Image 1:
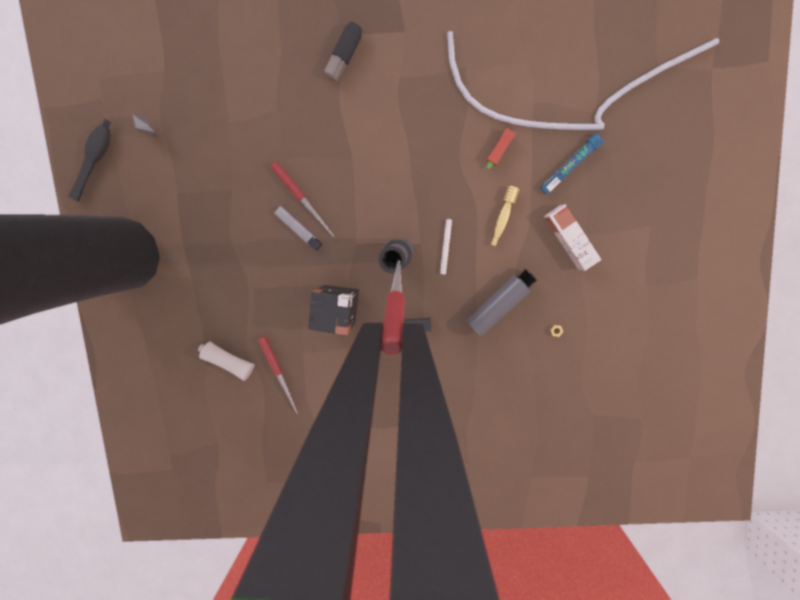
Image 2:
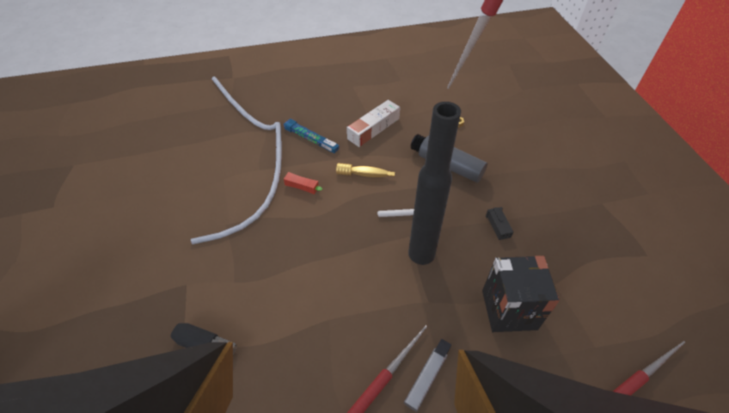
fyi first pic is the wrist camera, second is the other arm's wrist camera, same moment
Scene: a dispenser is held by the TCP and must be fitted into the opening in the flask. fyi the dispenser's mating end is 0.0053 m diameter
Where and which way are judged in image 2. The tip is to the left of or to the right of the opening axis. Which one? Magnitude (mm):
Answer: 1.5 mm left
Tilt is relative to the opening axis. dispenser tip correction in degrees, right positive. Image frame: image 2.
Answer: 16.5
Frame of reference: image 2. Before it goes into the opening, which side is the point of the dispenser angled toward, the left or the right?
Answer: It's angled toward the left.
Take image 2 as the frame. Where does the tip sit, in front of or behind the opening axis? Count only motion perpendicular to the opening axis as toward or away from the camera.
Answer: behind
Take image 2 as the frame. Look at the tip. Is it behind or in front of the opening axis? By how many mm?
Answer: 4.2 mm behind
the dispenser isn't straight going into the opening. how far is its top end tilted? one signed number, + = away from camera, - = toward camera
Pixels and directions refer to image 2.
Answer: +7.6°
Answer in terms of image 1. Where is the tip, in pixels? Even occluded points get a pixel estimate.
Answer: [399, 261]
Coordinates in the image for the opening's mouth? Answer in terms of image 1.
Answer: [391, 259]
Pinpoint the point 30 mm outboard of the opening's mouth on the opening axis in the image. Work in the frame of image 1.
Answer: [388, 263]
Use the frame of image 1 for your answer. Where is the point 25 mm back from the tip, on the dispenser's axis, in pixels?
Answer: [397, 281]
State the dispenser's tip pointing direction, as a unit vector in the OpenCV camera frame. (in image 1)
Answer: [0.02, -0.46, 0.89]
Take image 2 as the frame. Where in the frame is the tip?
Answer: [447, 88]
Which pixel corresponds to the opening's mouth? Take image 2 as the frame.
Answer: [447, 110]
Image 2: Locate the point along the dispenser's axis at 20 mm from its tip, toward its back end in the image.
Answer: [465, 54]
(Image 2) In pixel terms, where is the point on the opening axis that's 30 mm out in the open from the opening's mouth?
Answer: [455, 61]
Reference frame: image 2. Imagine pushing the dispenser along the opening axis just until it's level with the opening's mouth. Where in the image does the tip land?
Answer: [445, 105]
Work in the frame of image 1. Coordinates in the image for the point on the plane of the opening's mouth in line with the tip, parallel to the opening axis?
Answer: [399, 260]
